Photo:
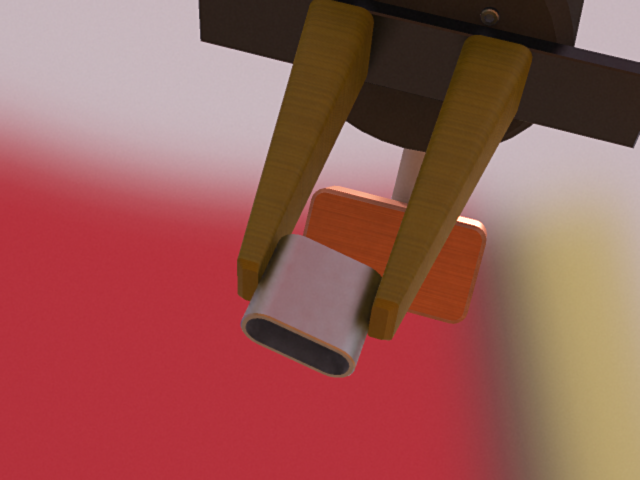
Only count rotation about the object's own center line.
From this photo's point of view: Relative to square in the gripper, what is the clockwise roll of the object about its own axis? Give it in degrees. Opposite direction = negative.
15
